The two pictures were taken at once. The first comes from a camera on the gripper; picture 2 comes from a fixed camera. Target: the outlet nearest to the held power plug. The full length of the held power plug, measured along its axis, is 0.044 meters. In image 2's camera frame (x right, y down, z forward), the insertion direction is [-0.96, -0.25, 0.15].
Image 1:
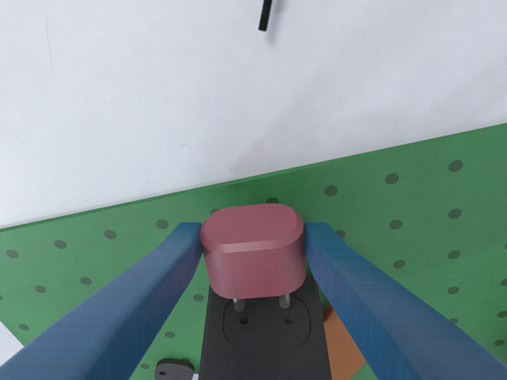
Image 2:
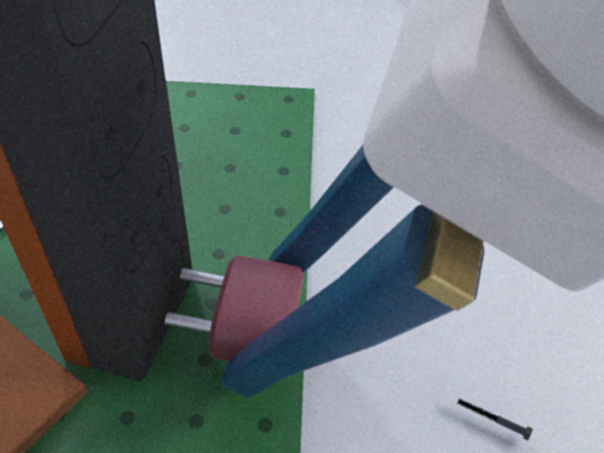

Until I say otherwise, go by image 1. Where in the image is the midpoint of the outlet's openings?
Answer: x=266, y=319
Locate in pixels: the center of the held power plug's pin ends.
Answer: x=262, y=306
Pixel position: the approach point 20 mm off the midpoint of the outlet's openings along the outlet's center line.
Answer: x=267, y=286
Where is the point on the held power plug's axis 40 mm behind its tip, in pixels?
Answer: x=251, y=231
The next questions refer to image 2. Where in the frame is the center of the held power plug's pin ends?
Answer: x=173, y=295
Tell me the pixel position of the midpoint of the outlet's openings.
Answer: x=162, y=290
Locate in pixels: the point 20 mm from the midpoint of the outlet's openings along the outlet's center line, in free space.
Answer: x=216, y=305
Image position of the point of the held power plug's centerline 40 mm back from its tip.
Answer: x=282, y=317
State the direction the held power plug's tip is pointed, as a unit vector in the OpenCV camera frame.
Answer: [-0.98, -0.19, 0.04]
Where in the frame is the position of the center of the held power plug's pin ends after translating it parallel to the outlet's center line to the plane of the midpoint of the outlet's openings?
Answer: x=166, y=293
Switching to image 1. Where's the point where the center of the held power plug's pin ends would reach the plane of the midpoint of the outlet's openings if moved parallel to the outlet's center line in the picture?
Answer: x=262, y=310
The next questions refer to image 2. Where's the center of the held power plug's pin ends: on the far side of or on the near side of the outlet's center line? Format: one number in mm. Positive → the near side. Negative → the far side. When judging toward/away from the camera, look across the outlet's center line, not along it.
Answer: -5
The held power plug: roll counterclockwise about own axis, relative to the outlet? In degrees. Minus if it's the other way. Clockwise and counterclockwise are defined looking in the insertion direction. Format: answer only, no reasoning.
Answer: 1
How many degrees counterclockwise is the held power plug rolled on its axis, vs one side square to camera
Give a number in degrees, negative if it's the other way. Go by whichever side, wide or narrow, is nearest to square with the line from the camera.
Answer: -30
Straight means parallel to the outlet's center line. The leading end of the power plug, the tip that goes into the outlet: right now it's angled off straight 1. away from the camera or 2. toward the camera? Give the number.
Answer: 2
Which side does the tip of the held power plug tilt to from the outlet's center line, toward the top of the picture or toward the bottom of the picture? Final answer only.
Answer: down
